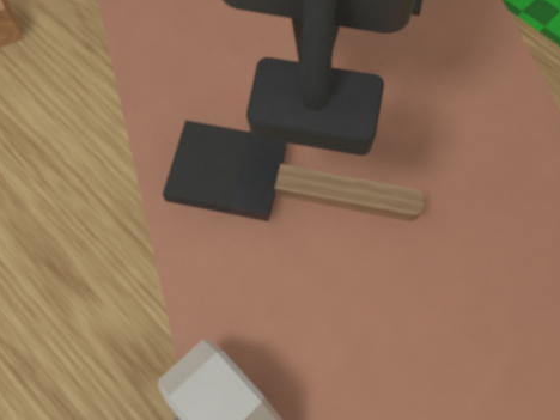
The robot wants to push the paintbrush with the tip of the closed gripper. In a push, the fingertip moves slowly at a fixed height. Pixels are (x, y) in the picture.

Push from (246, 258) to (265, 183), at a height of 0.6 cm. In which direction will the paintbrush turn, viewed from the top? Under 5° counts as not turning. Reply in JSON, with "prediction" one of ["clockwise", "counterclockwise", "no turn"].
{"prediction": "no turn"}
